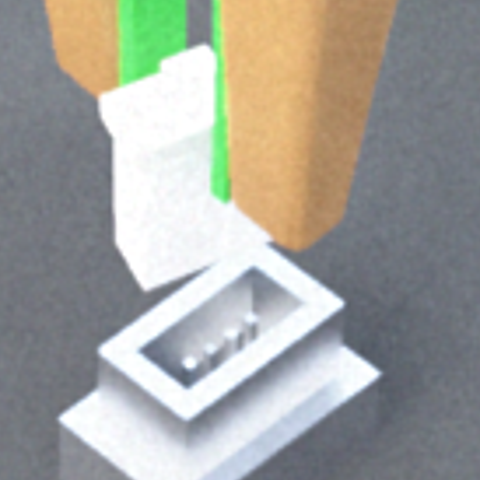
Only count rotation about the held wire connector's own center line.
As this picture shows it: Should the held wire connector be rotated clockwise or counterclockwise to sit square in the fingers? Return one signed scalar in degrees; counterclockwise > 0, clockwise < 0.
19

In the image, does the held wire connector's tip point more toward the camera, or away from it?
away
